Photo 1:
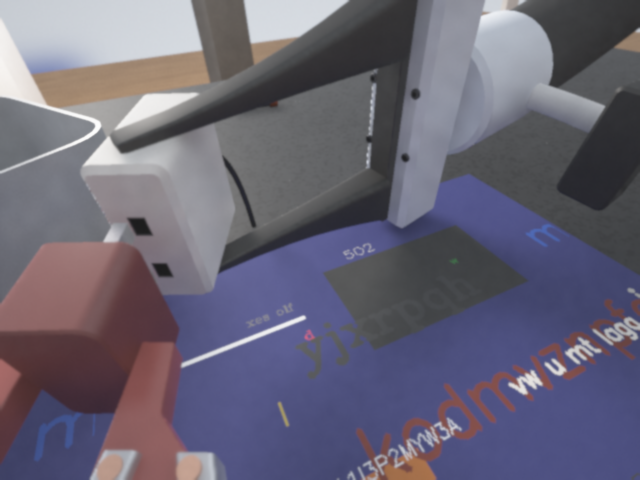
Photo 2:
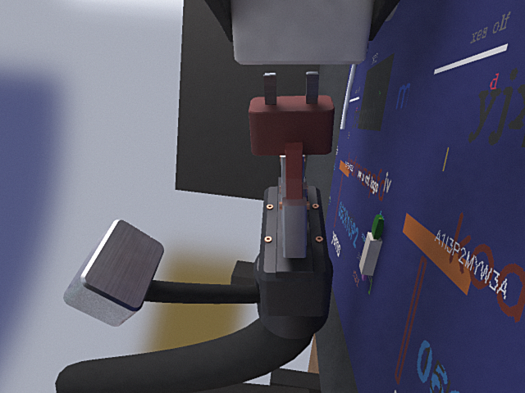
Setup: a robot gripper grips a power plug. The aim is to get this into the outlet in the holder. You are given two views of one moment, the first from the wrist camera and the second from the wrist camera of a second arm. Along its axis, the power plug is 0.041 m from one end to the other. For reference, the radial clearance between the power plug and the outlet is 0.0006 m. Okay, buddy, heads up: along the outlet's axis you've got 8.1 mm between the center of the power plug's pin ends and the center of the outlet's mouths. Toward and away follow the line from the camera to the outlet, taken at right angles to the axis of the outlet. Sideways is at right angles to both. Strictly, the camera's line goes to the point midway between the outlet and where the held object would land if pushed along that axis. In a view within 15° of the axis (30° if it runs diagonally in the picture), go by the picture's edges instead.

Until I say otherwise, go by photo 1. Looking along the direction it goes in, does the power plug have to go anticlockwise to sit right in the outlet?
Yes
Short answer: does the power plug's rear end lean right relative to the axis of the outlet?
Yes
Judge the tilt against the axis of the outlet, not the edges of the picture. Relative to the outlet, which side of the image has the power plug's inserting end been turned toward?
Left
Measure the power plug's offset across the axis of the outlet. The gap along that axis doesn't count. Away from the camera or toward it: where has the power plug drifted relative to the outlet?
Toward it
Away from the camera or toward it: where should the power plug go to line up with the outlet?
Away from it
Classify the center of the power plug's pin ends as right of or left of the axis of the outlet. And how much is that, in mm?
Left, 3.4 mm
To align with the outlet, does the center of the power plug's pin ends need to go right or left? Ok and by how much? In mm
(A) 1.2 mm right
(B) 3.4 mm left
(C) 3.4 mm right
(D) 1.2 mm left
C
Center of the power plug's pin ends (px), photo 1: (138, 254)
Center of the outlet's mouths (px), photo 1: (152, 250)
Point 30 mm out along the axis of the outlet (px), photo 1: (117, 324)
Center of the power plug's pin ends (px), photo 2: (291, 73)
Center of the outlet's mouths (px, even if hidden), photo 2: (304, 56)
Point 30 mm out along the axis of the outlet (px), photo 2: (302, 112)
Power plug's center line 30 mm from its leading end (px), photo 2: (291, 127)
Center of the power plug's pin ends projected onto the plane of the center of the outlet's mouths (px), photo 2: (291, 56)
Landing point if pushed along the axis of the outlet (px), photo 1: (146, 236)
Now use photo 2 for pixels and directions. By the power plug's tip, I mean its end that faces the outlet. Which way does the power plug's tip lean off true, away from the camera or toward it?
Away
